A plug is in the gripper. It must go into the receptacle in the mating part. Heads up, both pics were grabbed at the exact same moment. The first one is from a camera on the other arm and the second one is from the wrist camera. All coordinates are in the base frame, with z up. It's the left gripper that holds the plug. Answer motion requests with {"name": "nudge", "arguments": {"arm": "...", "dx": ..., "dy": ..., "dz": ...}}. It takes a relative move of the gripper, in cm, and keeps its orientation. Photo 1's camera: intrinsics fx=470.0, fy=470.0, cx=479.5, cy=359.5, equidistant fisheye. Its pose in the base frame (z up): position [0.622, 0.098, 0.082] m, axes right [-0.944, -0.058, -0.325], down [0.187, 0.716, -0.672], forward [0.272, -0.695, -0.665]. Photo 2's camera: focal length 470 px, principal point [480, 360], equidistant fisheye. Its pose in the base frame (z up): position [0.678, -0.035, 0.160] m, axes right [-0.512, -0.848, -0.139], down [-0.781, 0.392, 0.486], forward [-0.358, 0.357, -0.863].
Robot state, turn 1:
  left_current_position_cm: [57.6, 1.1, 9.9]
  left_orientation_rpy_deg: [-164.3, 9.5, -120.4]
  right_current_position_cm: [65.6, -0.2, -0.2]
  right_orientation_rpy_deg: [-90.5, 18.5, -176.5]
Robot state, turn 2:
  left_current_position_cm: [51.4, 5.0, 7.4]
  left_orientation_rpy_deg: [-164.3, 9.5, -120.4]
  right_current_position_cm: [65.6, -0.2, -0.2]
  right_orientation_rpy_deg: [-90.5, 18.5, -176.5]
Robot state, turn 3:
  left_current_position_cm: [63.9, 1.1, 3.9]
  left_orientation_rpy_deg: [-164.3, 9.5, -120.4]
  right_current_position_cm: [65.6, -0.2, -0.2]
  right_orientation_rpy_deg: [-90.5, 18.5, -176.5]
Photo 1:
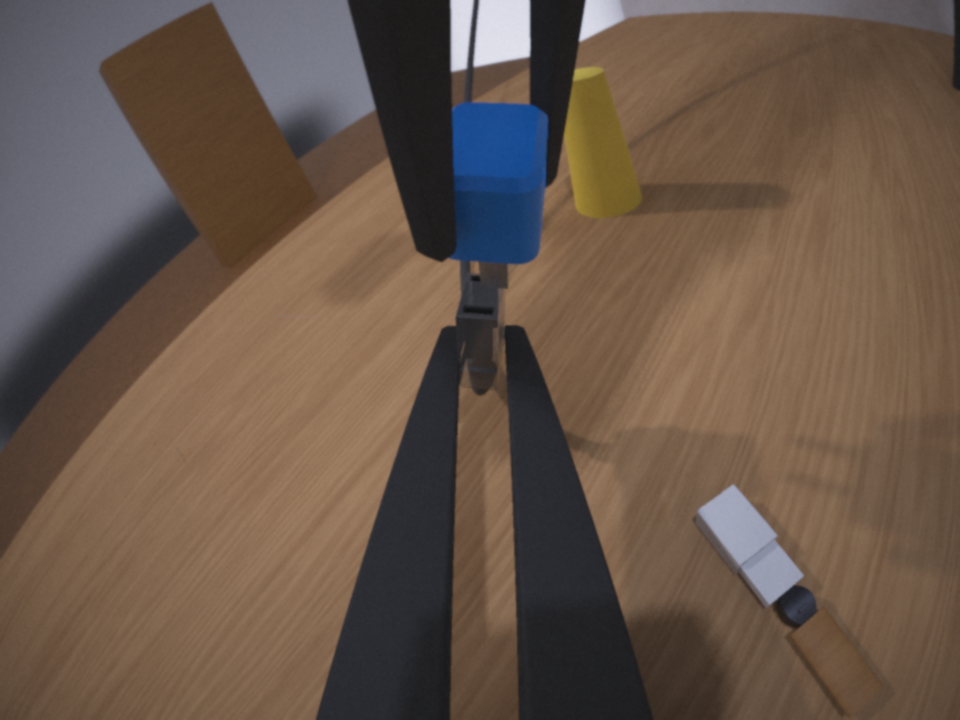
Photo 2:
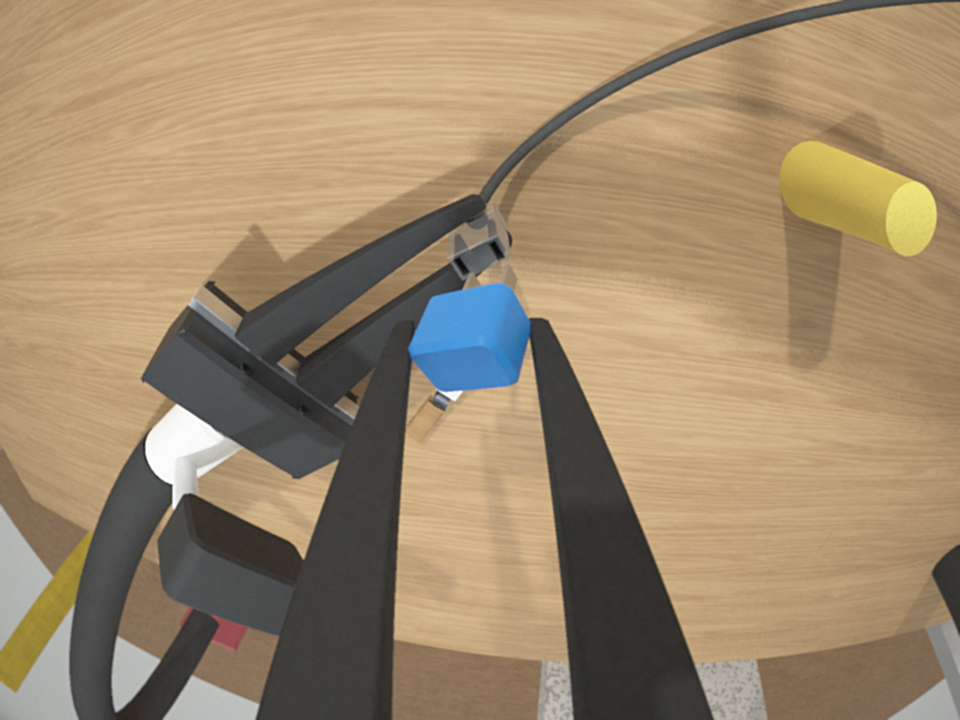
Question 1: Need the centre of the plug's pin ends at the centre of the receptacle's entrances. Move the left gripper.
{"name": "nudge", "arguments": {"arm": "left", "dx": 0.6, "dy": 0.3, "dz": -0.5}}
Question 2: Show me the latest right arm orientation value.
[-90.5, 18.5, -176.5]
